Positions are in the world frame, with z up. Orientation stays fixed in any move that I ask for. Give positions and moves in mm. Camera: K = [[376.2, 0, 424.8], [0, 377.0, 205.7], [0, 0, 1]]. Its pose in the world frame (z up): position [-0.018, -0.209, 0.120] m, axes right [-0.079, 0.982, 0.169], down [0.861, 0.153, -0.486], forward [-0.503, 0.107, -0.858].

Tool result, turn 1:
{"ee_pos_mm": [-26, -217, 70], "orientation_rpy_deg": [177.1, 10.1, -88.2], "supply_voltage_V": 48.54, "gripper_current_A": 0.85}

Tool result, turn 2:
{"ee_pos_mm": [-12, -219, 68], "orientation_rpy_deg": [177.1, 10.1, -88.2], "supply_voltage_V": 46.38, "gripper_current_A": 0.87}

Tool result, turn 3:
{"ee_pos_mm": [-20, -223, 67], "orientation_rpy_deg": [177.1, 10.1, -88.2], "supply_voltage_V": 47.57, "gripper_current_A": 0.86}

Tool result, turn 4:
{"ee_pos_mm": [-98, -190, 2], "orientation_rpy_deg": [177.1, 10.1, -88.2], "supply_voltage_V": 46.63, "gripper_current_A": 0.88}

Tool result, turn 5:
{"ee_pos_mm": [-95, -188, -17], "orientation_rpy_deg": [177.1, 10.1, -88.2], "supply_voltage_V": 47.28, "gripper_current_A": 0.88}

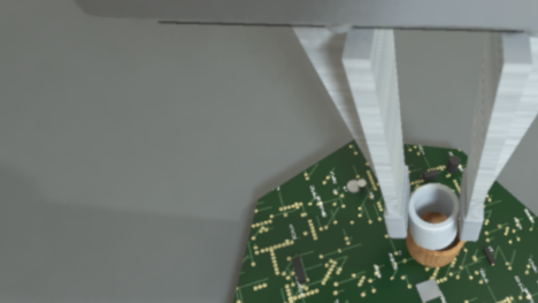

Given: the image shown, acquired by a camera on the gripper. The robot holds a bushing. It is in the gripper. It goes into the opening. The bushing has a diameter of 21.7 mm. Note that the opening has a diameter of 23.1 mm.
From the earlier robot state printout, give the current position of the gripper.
[-95, -188, -17]
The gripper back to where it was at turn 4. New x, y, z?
[-98, -190, 2]
